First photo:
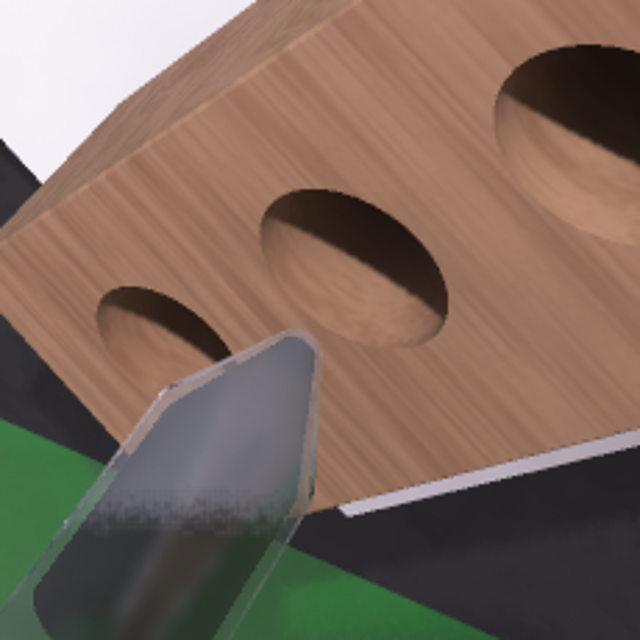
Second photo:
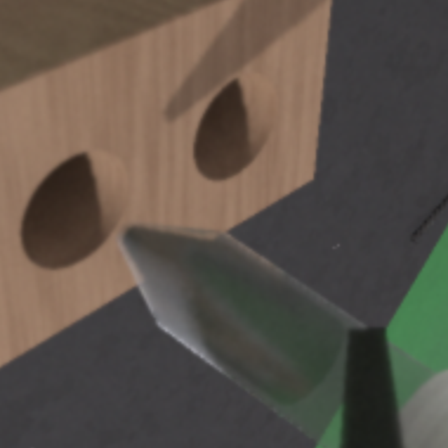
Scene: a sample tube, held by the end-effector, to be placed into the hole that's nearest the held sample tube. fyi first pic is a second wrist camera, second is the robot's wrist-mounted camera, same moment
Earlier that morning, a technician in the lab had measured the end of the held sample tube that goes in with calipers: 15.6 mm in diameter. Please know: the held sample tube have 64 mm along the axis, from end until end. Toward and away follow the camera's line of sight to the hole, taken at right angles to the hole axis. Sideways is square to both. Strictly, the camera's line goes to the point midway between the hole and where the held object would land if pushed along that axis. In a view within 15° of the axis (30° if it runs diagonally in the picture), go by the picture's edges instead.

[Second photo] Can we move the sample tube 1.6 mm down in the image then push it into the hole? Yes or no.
Yes. It's already straight, so go ahead.
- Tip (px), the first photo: [302, 344]
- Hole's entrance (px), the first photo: [350, 270]
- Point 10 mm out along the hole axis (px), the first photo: [304, 338]
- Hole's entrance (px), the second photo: [76, 211]
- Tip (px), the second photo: [127, 233]
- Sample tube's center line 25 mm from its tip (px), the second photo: [253, 321]
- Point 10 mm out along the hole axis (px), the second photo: [122, 243]
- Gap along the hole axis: 9.4 mm
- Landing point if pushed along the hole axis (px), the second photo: [84, 202]
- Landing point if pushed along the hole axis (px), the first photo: [345, 280]
